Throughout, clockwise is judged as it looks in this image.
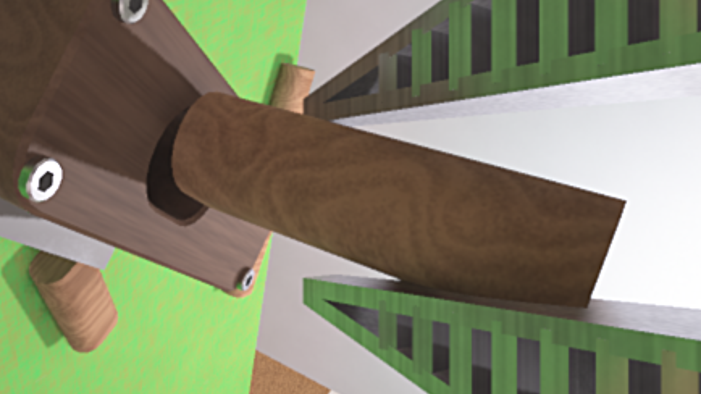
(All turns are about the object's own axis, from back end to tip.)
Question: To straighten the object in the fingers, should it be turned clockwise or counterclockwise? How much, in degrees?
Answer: Counterclockwise, 15 degrees

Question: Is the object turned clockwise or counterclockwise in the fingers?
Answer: Clockwise
